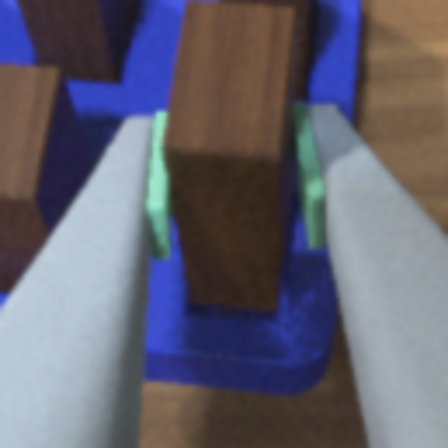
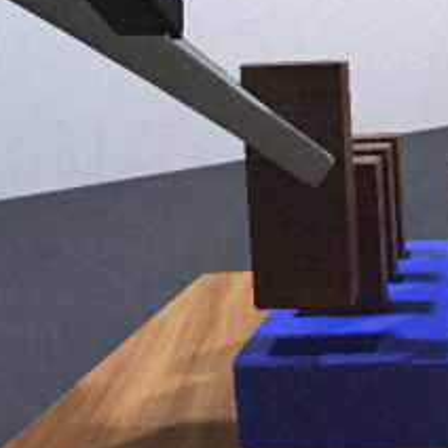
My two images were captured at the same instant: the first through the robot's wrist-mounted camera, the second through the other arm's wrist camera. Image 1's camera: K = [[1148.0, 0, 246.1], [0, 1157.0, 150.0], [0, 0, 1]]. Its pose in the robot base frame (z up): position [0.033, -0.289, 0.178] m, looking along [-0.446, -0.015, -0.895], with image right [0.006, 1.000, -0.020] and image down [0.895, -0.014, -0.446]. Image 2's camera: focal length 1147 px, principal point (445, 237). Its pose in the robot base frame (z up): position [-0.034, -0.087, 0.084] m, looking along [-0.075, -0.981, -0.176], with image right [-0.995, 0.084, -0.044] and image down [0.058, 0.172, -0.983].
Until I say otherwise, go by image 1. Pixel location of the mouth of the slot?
(244, 248)

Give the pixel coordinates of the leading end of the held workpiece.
(241, 245)

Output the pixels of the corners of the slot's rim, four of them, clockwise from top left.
(205, 180), (299, 188), (286, 320), (187, 310)

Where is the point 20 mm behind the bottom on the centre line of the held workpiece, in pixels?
(237, 178)

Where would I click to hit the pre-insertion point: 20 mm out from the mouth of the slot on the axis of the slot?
(241, 187)

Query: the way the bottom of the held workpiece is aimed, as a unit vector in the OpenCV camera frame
[0.02, 0.46, 0.89]

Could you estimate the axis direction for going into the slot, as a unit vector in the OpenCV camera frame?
[0.02, 0.45, 0.89]

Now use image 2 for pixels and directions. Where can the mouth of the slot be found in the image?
(326, 343)

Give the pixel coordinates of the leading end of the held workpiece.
(308, 302)

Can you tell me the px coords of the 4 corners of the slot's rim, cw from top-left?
(280, 336), (382, 332), (376, 352), (266, 355)

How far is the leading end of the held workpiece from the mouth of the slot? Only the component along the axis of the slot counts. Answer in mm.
8.0 mm

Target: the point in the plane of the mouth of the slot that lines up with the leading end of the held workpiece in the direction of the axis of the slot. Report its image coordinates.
(311, 344)

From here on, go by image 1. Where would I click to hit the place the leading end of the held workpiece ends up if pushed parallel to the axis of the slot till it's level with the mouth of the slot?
(242, 267)

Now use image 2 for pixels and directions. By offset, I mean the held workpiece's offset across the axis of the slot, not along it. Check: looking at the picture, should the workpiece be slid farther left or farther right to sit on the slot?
Farther right

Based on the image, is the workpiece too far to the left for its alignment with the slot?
Yes

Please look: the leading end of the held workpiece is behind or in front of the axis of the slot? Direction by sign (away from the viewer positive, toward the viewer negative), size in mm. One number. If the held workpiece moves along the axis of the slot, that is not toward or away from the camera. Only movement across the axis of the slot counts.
+0.4

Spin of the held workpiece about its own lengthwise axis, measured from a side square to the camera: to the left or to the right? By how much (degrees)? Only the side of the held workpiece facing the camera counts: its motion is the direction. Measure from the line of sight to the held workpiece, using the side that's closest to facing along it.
10° left

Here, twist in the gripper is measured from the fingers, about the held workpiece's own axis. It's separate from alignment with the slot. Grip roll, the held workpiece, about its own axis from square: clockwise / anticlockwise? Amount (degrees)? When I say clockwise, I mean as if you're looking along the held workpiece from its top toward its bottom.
10° clockwise
